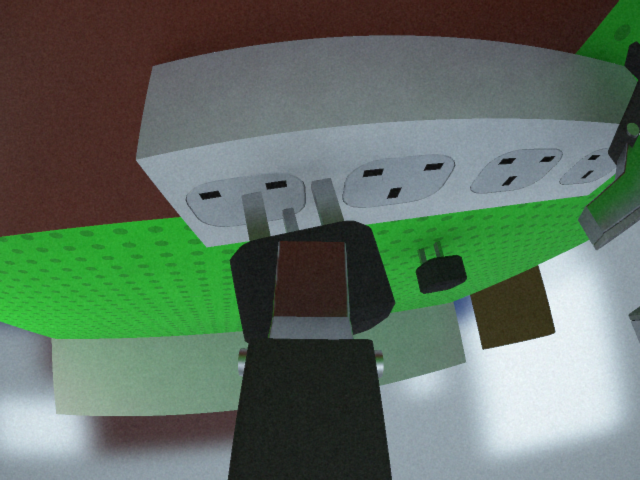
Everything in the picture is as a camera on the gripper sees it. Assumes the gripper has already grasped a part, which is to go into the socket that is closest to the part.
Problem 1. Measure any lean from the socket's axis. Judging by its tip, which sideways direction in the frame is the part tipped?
Left
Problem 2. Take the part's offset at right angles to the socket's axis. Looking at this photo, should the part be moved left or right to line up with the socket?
It should be moved left.
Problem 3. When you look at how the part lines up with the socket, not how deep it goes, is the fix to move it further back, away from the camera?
Yes
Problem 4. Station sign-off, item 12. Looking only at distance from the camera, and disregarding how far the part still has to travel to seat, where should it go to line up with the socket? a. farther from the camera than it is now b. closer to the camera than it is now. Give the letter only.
a
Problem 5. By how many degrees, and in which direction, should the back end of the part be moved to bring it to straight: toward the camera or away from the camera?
2°, away from the camera
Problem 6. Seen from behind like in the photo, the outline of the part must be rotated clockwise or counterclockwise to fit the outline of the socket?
counterclockwise
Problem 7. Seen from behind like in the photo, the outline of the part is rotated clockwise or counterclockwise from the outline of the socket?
clockwise
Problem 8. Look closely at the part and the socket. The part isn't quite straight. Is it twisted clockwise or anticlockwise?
clockwise
